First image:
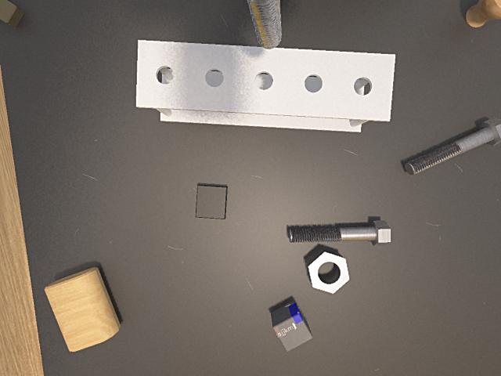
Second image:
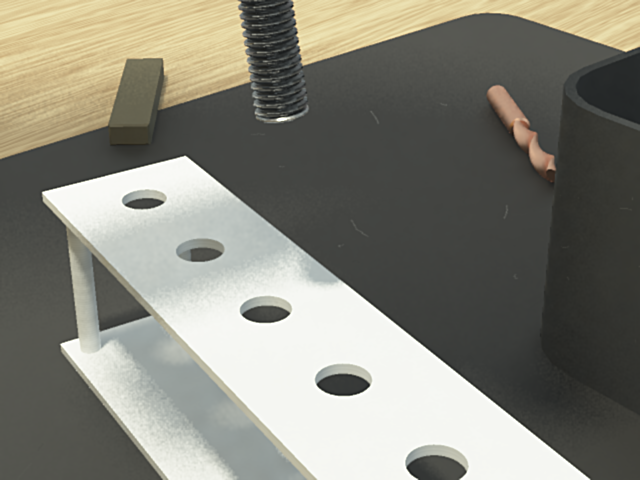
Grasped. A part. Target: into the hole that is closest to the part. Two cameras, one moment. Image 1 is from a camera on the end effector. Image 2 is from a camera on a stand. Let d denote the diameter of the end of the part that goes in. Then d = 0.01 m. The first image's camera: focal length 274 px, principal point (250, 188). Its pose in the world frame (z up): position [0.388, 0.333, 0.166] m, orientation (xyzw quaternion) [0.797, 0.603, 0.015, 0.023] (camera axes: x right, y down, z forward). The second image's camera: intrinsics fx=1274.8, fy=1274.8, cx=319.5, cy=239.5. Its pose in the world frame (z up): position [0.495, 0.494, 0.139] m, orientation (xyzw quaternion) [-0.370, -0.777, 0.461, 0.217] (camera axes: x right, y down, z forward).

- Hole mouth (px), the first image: (263, 80)
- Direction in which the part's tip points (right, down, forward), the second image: [0.13, 0.90, 0.41]
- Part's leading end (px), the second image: (282, 114)
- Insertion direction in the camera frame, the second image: [0.00, 0.88, 0.48]
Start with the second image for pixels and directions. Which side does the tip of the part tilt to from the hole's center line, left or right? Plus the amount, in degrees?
7 deg right
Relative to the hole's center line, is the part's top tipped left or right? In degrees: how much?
7 deg left
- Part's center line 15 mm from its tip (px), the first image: (266, 19)
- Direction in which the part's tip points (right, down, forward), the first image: [0.14, -0.12, 0.98]
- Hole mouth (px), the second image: (265, 309)
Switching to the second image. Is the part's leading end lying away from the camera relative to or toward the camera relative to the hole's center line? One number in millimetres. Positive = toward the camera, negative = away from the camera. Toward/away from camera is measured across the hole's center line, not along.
-1.9
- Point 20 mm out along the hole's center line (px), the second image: (263, 217)
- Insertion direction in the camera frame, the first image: [0.00, -0.06, 1.00]
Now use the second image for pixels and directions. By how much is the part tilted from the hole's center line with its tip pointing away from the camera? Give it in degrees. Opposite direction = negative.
-5
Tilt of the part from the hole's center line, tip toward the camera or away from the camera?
Toward
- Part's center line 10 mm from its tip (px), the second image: (274, 60)
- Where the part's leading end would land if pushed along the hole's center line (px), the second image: (286, 303)
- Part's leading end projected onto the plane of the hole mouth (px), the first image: (264, 72)
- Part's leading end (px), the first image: (269, 37)
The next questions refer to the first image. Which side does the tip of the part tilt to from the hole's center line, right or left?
Right
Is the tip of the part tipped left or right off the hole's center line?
Right
